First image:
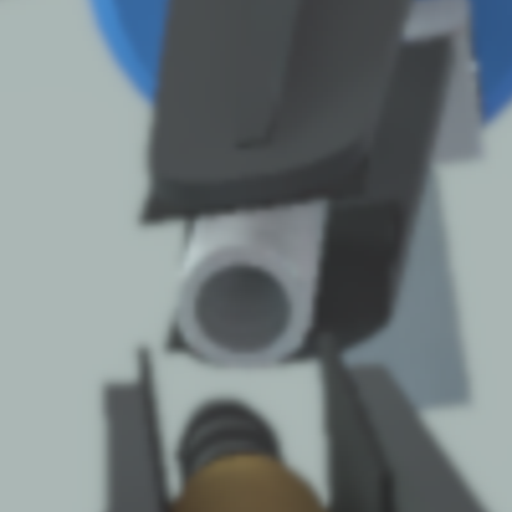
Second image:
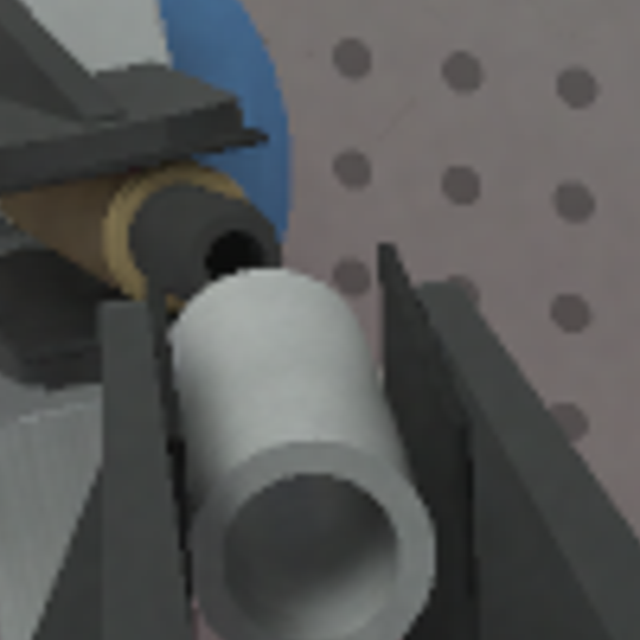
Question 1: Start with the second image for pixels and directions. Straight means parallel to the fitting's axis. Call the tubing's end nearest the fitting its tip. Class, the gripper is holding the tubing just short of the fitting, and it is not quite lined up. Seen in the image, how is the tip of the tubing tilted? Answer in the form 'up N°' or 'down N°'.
up 11°
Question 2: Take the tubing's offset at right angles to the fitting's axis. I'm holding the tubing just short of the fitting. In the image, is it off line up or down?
down
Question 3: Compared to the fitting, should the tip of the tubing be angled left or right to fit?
Left.
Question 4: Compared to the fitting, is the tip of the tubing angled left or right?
Right.
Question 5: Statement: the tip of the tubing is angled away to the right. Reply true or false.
true
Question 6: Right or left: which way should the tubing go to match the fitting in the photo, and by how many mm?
Right, 2.6 mm
